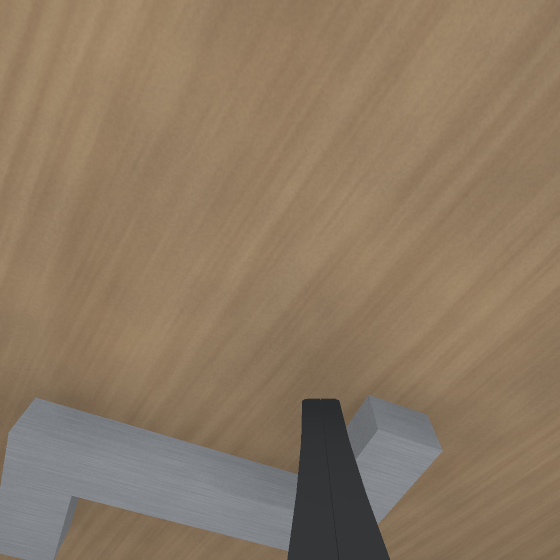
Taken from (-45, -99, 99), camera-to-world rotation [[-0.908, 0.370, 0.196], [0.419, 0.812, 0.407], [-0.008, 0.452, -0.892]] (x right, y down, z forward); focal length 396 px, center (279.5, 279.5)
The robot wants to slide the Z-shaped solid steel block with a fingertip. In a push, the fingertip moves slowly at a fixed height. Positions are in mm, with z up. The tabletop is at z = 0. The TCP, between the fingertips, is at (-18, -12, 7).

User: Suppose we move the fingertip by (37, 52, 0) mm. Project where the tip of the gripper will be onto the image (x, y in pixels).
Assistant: (282, 528)

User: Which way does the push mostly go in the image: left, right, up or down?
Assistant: down

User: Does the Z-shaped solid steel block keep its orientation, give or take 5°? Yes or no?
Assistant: No

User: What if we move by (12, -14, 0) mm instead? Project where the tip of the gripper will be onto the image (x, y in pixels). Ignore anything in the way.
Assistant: (264, 386)

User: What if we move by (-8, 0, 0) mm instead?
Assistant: (344, 397)

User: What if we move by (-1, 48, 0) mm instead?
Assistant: (371, 495)
